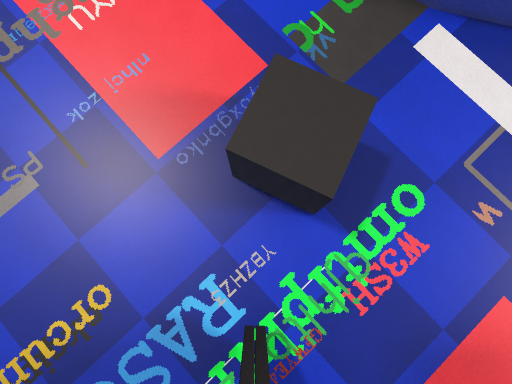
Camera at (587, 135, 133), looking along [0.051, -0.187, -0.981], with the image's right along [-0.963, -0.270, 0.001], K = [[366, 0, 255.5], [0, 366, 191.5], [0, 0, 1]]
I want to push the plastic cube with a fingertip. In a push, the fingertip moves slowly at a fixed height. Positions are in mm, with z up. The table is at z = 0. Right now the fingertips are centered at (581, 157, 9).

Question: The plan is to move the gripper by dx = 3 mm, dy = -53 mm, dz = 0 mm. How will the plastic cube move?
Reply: It slides along with almost no turn.

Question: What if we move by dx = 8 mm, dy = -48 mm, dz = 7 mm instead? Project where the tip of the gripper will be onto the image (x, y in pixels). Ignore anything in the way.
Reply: (271, 185)
